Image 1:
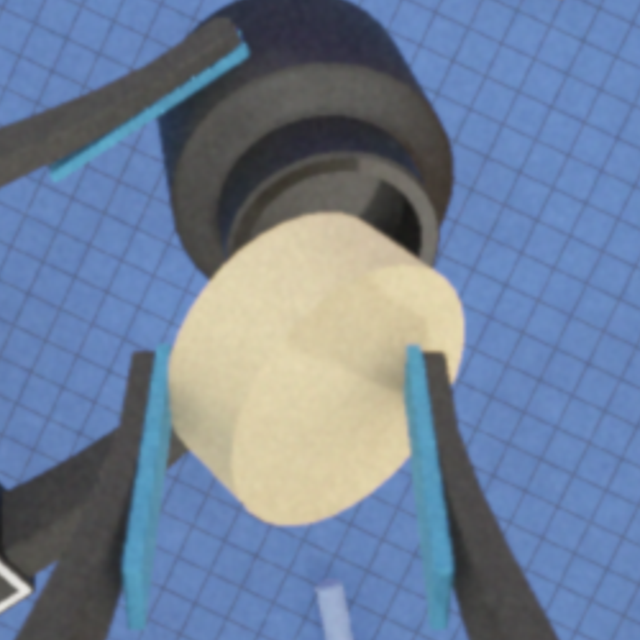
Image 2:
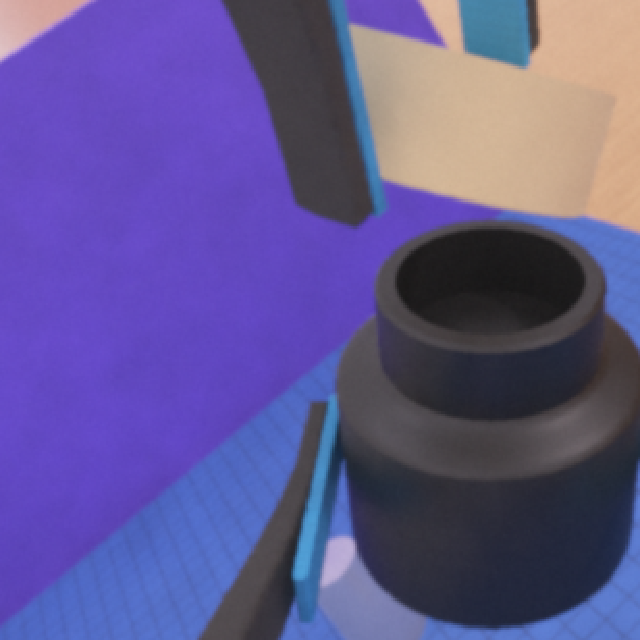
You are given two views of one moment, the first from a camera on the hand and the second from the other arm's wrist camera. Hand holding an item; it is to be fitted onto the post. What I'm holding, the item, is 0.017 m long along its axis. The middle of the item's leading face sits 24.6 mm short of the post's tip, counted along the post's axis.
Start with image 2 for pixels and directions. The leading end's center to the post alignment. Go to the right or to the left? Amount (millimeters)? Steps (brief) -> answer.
Leading end at (435, 175), post at (490, 277)
Gap along the axis ≈ 24.6 mm
Pushed straight on, it lands at (441, 315)
Its miss has a component of 49.9 px to the left
Scale that way ≈ 6.29 px/mm
Offset = 49.9 / 6.29 = 7.9 mm
=> 7.9 mm right
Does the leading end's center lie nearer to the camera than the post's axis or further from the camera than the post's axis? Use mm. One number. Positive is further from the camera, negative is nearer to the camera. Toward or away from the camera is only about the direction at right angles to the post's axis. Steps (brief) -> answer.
Image 2: leading end at (435, 175), post at (490, 277)
Image 1: leading end at (284, 338), post at (335, 249)
Let g be the gap along the axis, d the offset away from image 2's camera, and s the offset to the right in image 2
s ≈ -7.9 mm
In image 2 it looks 14.4 mm out along the axis: 0.83 g + 0.56 d + 0.02 s = 14.4
In image 1 it looks -12.0 mm across the axis (right is positive): 0.96 d + 0.27 s = -12.0
Solving: g = 24.5 mm, d = -10.3 mm
=> -10.3
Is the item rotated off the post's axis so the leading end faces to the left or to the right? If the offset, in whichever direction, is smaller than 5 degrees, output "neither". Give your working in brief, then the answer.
Leading end at (435, 175)
10 mm back along its center line: (452, 106)
If it were straight, that would be at (432, 110)
The difference has a component of 19.6 px to the right
At about 7.28 px/mm, that's 19.6 / 7.28 = 2.7 mm
Its tail end leans asin(2.7 / 10) = 16° that way, so its leading end points to the left
=> Left
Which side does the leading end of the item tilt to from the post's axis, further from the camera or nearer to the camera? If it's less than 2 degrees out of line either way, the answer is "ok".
Nearer
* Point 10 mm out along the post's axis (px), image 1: (347, 282)
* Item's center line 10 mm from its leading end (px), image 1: (325, 373)
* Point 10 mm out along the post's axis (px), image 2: (489, 224)
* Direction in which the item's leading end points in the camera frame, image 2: [-0.25, 0.95, 0.17]
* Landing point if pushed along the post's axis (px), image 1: (261, 251)
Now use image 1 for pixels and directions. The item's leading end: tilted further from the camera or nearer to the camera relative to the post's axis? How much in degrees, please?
9 degrees nearer
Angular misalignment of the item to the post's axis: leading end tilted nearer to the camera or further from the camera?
Nearer
